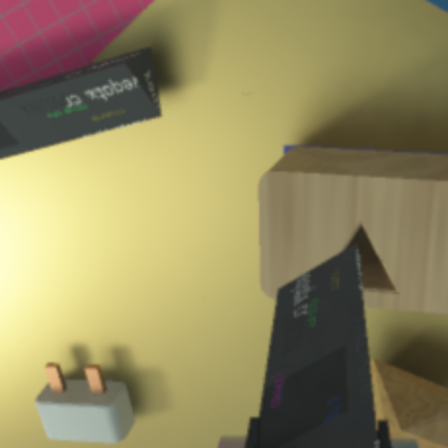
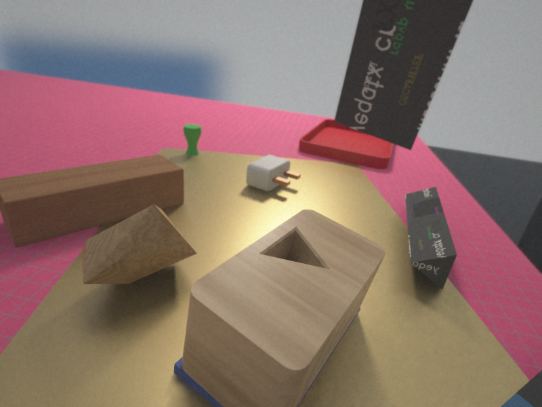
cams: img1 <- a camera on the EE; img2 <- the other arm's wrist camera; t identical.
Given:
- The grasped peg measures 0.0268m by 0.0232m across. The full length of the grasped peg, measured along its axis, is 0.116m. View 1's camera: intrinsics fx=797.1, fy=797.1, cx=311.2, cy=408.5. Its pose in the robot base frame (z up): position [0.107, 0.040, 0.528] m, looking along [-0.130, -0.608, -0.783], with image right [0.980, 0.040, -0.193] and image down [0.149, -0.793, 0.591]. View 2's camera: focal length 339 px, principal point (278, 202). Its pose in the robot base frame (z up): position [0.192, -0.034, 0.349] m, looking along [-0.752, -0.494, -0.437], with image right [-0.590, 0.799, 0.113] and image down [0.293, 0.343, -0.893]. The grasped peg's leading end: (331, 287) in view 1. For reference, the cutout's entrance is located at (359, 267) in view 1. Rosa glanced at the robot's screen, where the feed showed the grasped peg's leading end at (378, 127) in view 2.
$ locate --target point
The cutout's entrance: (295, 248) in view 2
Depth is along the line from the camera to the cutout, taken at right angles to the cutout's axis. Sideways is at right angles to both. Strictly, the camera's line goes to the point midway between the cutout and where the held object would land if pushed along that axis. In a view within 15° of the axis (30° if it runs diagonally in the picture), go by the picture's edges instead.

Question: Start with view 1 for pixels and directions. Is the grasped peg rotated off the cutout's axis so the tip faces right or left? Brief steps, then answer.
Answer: Tip at (331, 287)
50 mm back along its center line: (331, 364)
If it were straight, that would be at (294, 362)
The difference has a component of 34.5 px right
At about 4.24 px/mm, that's 34.5 / 4.24 = 8.1 mm
Its tail end leans asin(8.1 / 50) = 9° that way, so its tip points left
Answer: left

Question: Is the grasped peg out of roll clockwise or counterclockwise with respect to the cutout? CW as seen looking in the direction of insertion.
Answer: clockwise

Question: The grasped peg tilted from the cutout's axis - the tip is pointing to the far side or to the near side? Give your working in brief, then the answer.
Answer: Tip at (331, 287)
50 mm back along its center line: (331, 364)
If it were straight, that would be at (294, 362)
The difference has a component of 12.7 px to the near side
At about 3.73 px/mm, that's 12.7 / 3.73 = 3.4 mm
Its tail end leans asin(3.4 / 50) = 4° that way, so its tip points to the far side
Answer: far side

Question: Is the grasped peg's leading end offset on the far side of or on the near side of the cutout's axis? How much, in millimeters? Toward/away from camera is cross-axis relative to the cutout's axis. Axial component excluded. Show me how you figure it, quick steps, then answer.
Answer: View 1: tip at (331, 287), cutout at (359, 267)
View 2: tip at (378, 127), cutout at (295, 248)
Let g be the gap along the axis, d the offset away from view 1's camera, and s the offset to the right in view 1
s ≈ -5.7 mm
In view 1 it looks 8.4 mm out along the axis: 0.36 g + 0.93 d + 0.03 s = 8.4
In view 2 it looks 47.6 mm out along the axis: 0.81 g + 0.4 d - 0.44 s = 47.6
Solving: g = 63.2 mm, d = -15.2 mm
Answer: near side, 15.2 mm
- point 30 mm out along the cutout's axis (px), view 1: (346, 297)
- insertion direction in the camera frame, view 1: [0.19, -0.49, 0.85]
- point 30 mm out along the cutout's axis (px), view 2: (313, 191)
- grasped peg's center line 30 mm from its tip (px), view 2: (410, 32)
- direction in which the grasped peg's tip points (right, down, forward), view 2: [-0.12, 0.77, 0.62]
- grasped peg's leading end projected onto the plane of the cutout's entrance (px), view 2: (326, 267)
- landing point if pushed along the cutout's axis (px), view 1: (361, 224)

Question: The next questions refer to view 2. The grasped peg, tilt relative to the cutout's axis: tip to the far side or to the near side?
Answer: far side
